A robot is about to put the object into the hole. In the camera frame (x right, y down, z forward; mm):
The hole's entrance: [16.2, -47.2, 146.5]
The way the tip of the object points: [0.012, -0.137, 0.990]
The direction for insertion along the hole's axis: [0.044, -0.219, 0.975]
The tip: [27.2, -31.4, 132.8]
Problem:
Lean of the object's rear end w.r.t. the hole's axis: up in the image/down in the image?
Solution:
Up
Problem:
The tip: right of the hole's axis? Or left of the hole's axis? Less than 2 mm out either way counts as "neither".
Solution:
Right
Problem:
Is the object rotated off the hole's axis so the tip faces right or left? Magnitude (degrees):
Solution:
Left, 2°
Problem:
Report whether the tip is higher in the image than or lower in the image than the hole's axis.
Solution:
Lower
